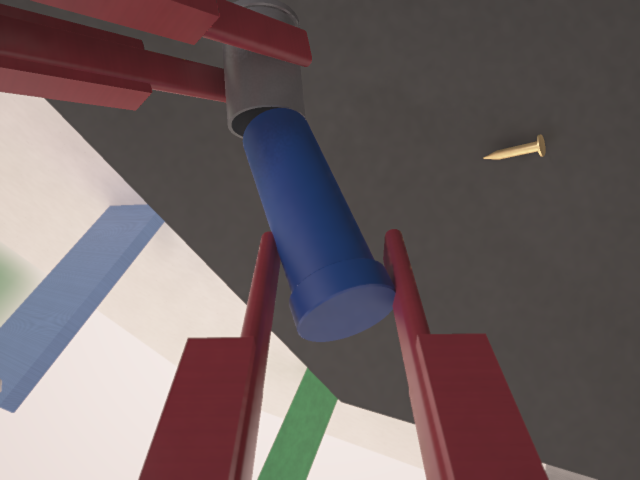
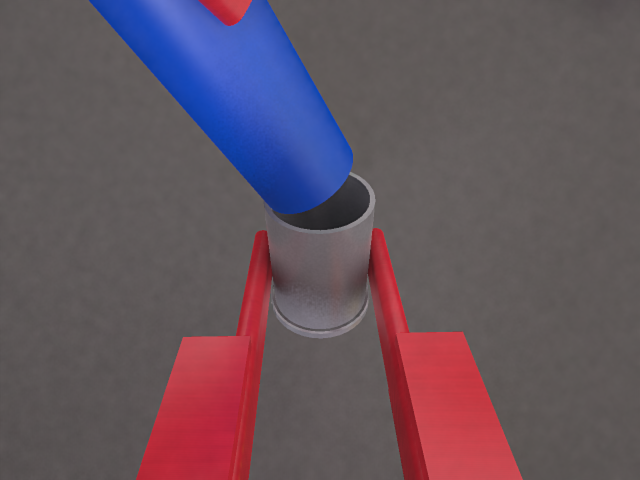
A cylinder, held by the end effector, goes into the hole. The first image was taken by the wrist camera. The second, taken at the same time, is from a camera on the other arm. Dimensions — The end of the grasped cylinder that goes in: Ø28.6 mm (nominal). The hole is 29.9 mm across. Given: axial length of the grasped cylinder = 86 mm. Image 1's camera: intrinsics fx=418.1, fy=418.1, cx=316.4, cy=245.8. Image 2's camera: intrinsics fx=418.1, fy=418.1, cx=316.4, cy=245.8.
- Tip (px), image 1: (276, 137)
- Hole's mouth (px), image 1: (267, 124)
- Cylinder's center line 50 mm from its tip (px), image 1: (313, 227)
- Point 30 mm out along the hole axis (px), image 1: (273, 193)
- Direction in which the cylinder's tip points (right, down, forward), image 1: [-0.31, -0.77, 0.56]
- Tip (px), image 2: (307, 174)
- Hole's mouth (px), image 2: (319, 196)
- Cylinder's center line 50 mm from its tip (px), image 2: (190, 9)
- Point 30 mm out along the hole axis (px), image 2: (318, 98)
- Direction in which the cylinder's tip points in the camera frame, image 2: [0.46, 0.55, 0.70]
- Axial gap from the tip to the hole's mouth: 7 mm
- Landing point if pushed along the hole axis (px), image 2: (307, 193)
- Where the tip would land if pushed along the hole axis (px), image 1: (275, 122)
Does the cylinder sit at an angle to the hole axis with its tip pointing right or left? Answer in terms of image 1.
Left
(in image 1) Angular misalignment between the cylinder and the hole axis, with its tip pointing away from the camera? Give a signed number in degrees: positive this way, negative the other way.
25.9
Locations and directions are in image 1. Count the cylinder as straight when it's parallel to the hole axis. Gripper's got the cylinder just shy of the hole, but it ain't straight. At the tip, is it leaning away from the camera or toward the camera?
Away
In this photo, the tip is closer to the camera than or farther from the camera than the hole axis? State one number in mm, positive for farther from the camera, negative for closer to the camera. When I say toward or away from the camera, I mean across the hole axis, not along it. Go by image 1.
-1
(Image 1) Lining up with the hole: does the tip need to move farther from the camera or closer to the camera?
Farther
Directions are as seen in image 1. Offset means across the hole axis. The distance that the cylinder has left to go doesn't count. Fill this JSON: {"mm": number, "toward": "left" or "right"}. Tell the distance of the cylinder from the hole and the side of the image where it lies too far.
{"mm": 3, "toward": "right"}
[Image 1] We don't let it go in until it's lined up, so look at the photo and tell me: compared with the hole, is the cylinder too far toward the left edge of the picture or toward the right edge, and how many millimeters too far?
Toward the right edge, 3 mm
